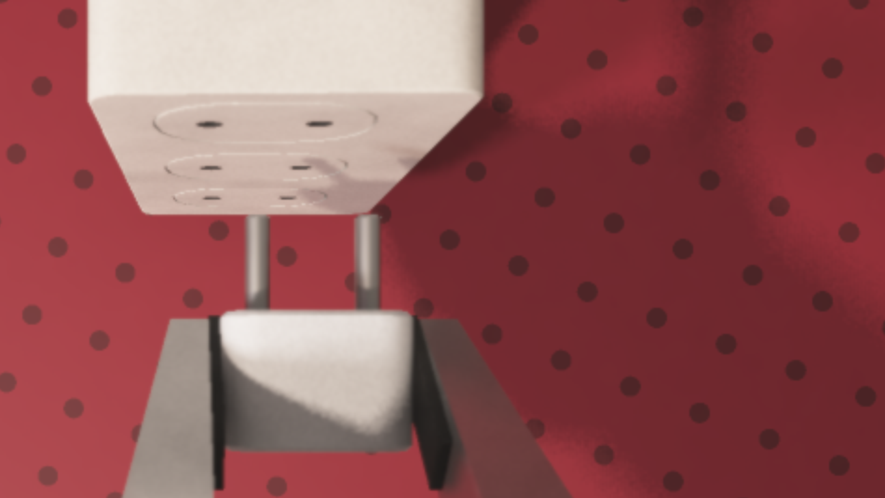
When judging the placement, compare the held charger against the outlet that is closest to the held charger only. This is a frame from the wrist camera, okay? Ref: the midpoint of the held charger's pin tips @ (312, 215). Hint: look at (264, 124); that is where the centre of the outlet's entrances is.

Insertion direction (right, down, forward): [0.00, -1.00, 0.00]
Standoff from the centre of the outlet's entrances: 16.0 mm
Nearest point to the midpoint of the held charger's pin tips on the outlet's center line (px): (264, 216)
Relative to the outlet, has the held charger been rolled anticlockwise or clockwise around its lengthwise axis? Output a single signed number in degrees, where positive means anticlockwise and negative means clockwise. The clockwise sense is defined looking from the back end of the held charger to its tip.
-2
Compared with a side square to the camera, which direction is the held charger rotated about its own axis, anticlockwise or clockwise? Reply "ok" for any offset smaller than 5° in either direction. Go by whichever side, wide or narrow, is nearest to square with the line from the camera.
Clockwise
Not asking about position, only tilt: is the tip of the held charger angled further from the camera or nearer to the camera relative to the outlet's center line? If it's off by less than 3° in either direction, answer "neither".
neither
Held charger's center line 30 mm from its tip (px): (312, 390)
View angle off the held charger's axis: 82°
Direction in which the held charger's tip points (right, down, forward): [0.00, -1.00, 0.00]
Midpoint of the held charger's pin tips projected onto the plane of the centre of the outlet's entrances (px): (312, 122)
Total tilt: 0°
